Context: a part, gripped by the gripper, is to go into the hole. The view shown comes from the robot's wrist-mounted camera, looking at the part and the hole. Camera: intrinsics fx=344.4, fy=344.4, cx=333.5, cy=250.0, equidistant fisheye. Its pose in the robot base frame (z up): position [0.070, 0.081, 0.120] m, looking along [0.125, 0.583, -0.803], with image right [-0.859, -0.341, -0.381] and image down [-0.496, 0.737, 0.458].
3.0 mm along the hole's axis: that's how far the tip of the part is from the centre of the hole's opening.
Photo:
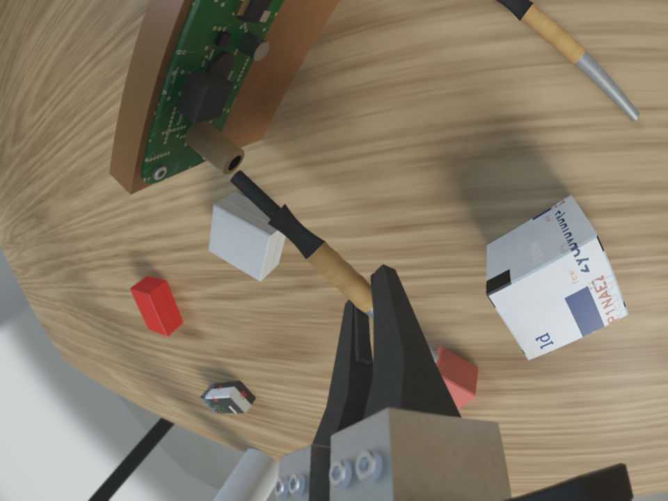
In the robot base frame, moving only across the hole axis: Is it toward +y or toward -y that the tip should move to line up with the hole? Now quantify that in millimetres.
1.1 mm -y
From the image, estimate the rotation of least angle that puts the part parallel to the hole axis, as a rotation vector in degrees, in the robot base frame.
[1, 5, 9]
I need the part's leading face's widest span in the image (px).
16
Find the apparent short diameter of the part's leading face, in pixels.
3
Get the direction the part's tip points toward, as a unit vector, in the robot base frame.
[0.94, -0.34, 0.08]
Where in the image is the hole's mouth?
(234, 163)
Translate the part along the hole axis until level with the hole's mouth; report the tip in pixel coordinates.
(227, 169)
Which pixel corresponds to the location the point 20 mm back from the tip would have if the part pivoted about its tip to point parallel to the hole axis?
(293, 222)
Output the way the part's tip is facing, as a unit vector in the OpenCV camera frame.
[-0.72, -0.68, -0.15]
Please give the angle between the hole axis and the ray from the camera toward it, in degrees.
67
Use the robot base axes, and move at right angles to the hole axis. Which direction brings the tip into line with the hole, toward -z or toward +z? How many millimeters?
2.7 mm -z
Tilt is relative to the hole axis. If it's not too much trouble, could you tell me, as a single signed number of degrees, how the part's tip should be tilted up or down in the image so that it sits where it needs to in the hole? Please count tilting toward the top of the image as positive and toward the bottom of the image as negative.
-5°
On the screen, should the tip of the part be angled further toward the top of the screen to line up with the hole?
No
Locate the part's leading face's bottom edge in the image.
(230, 181)
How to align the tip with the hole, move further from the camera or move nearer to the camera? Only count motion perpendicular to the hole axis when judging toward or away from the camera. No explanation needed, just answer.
Further
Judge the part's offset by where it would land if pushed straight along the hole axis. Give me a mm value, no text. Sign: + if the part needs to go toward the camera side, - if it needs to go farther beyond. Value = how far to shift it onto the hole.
-1.6
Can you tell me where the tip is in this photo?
(235, 175)
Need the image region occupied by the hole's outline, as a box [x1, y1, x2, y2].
[228, 155, 240, 170]
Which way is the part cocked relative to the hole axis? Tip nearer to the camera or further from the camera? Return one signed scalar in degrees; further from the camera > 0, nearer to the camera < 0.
-9
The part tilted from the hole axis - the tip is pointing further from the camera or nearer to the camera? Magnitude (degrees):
9° nearer
